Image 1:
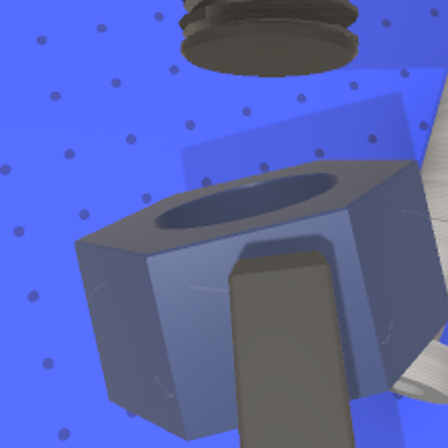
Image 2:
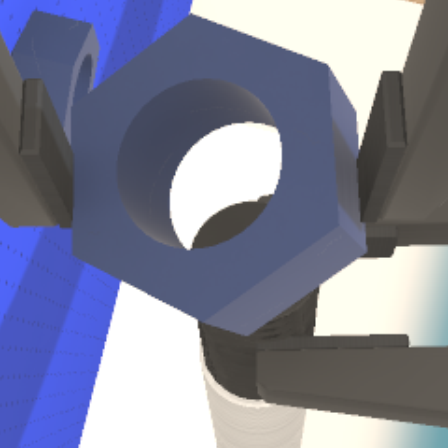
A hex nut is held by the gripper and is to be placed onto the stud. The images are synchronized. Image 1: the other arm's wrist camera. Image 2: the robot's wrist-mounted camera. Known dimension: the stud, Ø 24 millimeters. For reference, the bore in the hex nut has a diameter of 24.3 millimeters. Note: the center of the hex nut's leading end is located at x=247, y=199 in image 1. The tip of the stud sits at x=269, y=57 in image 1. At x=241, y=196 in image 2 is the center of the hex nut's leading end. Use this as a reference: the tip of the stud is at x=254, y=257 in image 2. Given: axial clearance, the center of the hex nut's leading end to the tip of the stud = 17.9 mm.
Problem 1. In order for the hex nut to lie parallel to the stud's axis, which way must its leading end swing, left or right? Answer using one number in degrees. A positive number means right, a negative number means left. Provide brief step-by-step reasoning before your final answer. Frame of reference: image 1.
Leading end at x=247, y=199
10 mm back along its center line: x=264, y=277
If it were straight, that would be at x=245, y=281
The difference has a component of 18.7 px right
At about 8.03 px/mm, that's 18.7 / 8.03 = 2.3 mm
Its tail end leans asin(2.3 / 10) = 13° that way, so its leading end points left
Answer: 13

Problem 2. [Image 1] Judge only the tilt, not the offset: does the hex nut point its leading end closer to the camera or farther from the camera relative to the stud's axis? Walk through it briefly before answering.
If it were straight, the hex nut would be seen about 83° from end-on
It's seen about 100° from end-on
Its tail end leans 100 - 83 = 17° farther from the camera, so its leading end points closer to the camera
Answer: Closer

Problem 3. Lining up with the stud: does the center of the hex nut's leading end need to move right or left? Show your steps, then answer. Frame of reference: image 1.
Leading end at x=247, y=199, stud at x=269, y=57
Gap along the axis ≈ 17.9 mm
Pushed straight on, it lands at x=249, y=61
Its miss has a component of 19.9 px left
Scale that way ≈ 7.67 px/mm
Offset = 19.9 / 7.67 = 2.6 mm
Answer: Right

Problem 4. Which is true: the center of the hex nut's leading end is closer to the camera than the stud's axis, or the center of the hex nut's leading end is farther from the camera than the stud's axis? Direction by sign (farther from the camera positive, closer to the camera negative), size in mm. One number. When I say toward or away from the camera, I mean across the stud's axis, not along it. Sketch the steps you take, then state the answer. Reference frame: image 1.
Image 1: leading end at x=247, y=199, stud at x=269, y=57
Image 2: leading end at x=241, y=196, stud at x=254, y=257
Let g be the gap along the axis, d the offset away from image 1's camera, and s the offset to the right in image 1
s ≈ -2.6 mm
In image 1 it looks 17.9 mm out along the axis: 0.97 g + 0.25 d = 17.9
In image 2 it looks -2.0 mm across the axis (right is positive): -1.0 d - 0.03 s = -2.0
Solving: g = 17.9 mm, d = 2.1 mm
Answer: 2.1
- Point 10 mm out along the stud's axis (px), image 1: x=268, y=134
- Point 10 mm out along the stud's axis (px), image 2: x=254, y=232
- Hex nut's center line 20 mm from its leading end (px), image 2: x=197, y=163
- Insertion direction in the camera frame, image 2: [0.03, 0.42, 0.91]
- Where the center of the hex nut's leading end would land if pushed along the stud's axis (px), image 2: x=243, y=244
